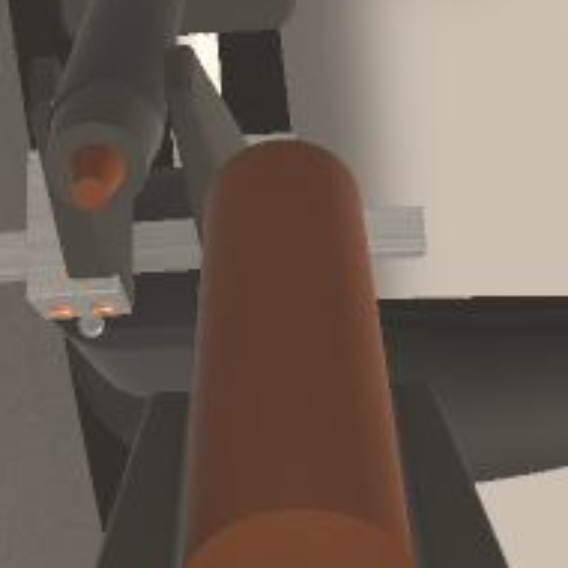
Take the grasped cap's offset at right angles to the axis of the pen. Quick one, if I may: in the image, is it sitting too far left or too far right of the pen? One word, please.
right
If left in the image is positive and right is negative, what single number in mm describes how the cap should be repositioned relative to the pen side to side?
+22.6 mm
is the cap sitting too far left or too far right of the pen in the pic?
too far right
